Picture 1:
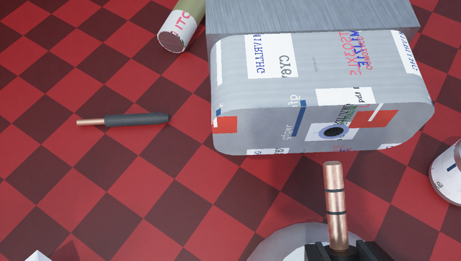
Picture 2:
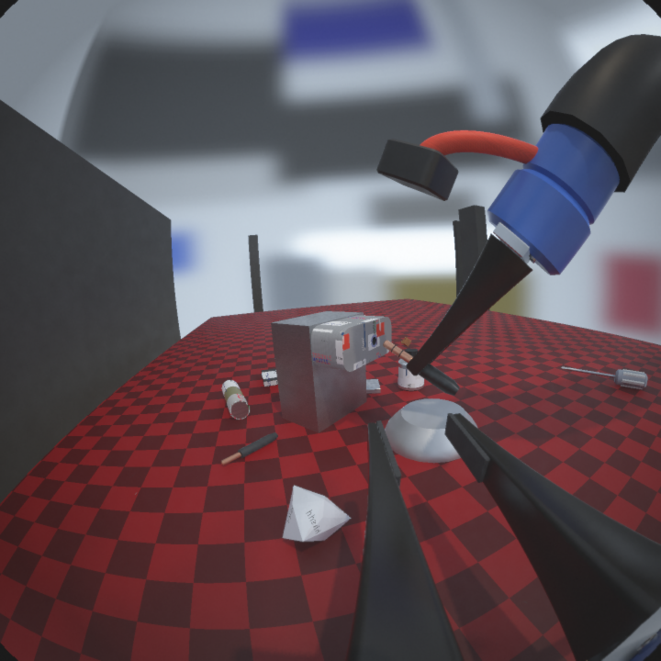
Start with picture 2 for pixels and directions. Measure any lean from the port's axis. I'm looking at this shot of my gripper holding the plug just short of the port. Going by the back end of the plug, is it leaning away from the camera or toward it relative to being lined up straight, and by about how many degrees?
Away from the camera, 11°
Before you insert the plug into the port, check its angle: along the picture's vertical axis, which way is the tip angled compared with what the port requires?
Up
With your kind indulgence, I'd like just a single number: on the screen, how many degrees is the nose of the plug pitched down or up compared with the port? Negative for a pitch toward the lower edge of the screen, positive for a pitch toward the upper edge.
+26°
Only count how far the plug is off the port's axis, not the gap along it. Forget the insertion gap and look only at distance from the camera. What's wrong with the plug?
Too close to the camera.
